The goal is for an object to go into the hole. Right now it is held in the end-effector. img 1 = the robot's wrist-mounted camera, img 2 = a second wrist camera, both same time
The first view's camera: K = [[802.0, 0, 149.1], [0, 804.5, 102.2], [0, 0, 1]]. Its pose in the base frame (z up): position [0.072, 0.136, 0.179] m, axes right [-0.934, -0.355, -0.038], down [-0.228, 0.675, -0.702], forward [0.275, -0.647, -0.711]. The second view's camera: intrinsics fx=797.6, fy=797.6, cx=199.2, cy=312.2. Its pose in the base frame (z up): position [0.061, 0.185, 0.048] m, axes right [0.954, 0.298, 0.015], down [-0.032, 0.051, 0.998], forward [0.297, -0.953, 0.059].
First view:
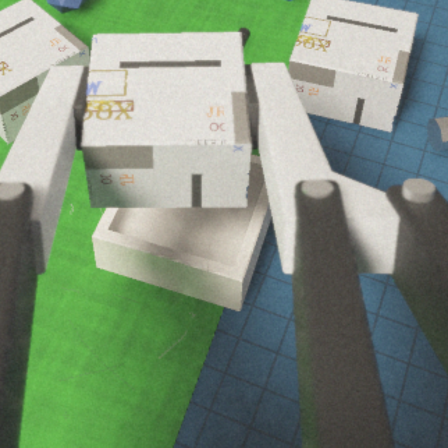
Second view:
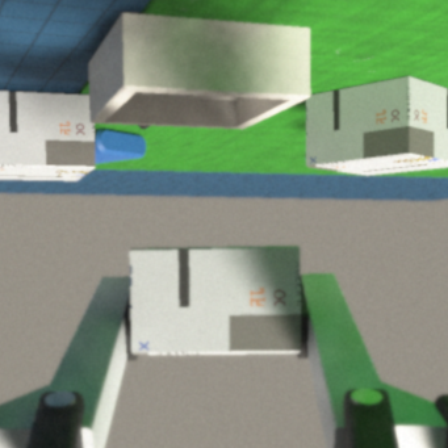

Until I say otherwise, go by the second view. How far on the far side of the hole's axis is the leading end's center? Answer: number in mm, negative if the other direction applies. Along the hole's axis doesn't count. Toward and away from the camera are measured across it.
-11

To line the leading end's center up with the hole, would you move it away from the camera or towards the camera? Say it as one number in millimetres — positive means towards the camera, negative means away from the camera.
-11

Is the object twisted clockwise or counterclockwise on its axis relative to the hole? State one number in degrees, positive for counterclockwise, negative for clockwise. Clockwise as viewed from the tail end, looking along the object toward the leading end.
20
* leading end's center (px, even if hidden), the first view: (168, 150)
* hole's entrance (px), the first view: (190, 197)
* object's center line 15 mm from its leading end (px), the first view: (167, 102)
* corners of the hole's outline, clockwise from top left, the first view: (153, 136), (269, 166), (234, 267), (107, 229)
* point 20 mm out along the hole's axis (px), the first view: (190, 145)
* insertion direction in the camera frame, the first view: [0.04, 0.70, 0.71]
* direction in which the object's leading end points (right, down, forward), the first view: [0.04, 0.70, 0.71]
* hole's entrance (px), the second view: (192, 111)
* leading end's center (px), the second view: (216, 248)
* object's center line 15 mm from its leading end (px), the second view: (217, 319)
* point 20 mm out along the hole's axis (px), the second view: (193, 202)
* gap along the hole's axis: 31 mm
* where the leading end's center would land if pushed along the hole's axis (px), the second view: (214, 101)
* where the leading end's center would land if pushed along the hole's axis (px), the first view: (171, 231)
